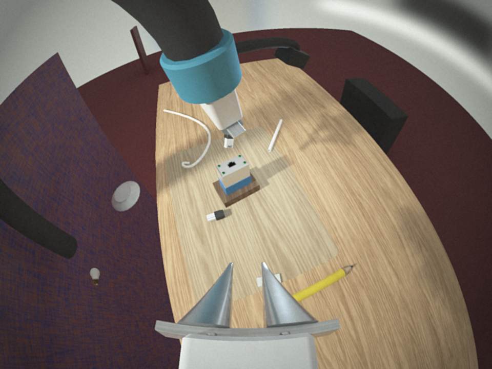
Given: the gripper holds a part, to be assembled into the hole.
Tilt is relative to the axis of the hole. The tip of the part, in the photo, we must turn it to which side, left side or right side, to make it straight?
right
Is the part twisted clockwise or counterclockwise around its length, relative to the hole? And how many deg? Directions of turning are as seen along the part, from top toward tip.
Hard to tell from this view: somewhere between 33° clockwise and 11° counterclockwise. I'd look again from closer, or from another side.
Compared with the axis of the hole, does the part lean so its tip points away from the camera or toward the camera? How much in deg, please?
Can't tell exactly from this view: probably between 53° toward and 25° toward. I'd look again from closer, or from another side.
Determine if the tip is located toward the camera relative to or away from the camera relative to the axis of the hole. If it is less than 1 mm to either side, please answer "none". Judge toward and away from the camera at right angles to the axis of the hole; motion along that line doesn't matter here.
away
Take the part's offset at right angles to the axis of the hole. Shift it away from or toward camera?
Toward
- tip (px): [228, 147]
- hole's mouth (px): [231, 164]
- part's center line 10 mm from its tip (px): [229, 141]
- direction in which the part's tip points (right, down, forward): [-0.13, 0.90, 0.43]
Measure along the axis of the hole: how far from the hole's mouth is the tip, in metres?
Can't tell exactly at this size: probably 0.0060 to 0.0410 m. A closer look would help.
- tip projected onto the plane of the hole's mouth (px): [231, 162]
